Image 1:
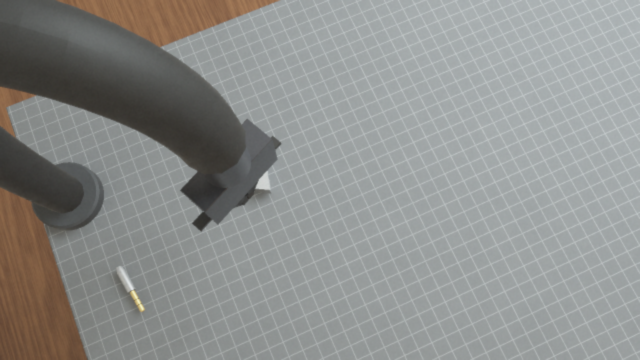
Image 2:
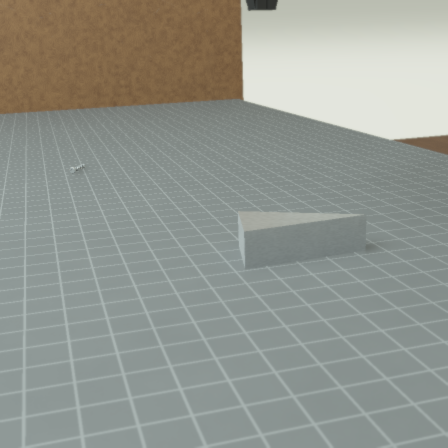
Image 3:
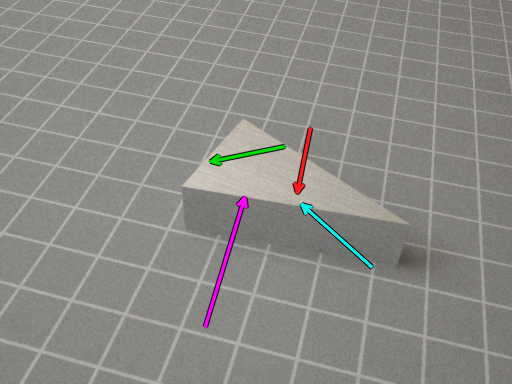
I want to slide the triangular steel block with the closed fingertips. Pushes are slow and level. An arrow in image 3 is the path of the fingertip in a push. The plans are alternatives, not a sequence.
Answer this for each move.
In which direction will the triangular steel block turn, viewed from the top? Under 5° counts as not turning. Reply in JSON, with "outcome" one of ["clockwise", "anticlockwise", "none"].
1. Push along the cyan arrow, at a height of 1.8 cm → {"outcome": "anticlockwise"}
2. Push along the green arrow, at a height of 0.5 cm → {"outcome": "anticlockwise"}
